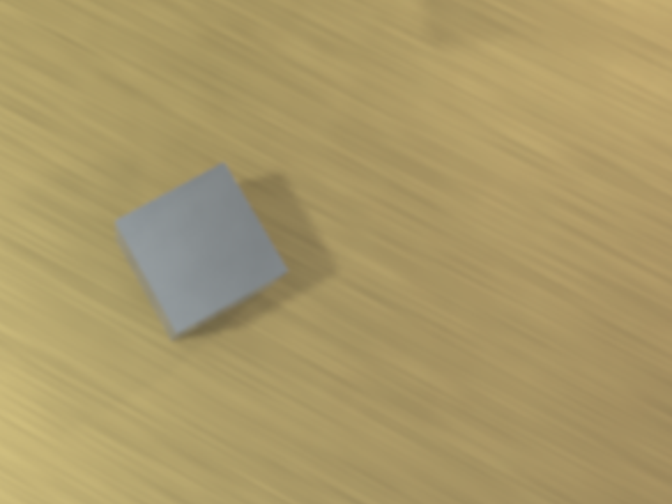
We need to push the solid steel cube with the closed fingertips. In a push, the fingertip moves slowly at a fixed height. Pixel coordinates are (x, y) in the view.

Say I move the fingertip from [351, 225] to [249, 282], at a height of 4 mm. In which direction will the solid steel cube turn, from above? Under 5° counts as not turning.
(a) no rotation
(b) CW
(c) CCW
b
